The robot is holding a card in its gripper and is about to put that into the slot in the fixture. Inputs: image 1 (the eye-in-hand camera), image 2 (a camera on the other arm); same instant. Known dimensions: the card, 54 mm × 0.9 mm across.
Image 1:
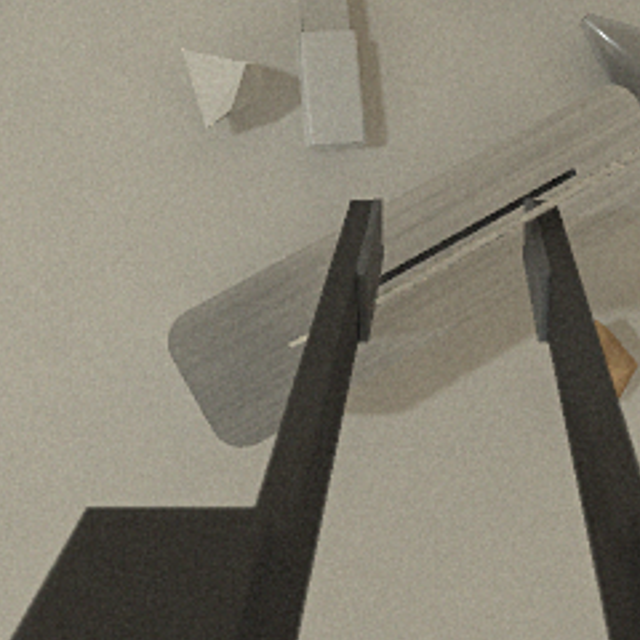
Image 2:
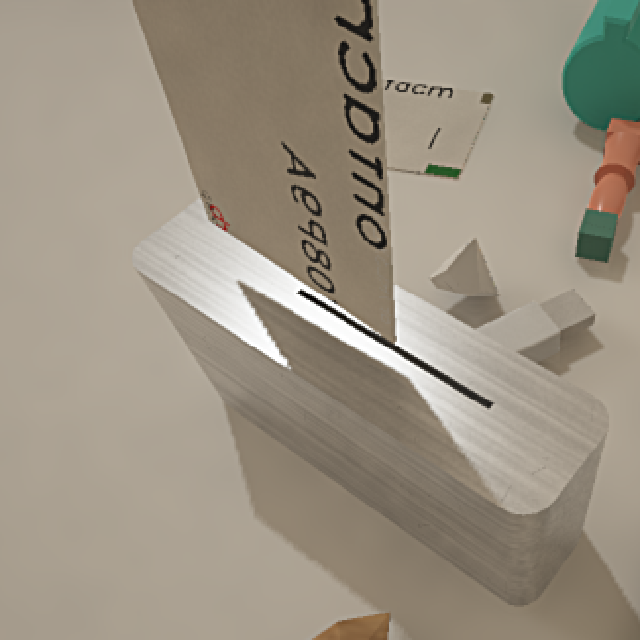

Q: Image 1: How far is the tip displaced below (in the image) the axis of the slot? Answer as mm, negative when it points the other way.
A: +12.6
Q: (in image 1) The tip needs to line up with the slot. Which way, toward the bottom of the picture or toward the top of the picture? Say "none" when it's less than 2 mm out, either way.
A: up
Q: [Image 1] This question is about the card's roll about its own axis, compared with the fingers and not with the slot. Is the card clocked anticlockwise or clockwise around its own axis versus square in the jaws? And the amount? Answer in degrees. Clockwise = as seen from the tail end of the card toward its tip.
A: anticlockwise, 31°
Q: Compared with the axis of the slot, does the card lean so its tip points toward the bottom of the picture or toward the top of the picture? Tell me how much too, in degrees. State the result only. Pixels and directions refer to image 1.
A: down, 6°
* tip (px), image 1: (402, 282)
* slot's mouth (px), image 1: (475, 227)
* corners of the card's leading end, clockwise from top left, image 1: (294, 340), (499, 224), (501, 228), (296, 344)
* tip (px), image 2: (298, 278)
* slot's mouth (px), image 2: (389, 345)
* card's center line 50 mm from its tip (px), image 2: (243, 31)
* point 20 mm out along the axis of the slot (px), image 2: (372, 277)
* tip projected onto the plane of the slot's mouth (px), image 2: (309, 306)
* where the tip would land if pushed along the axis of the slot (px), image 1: (394, 282)
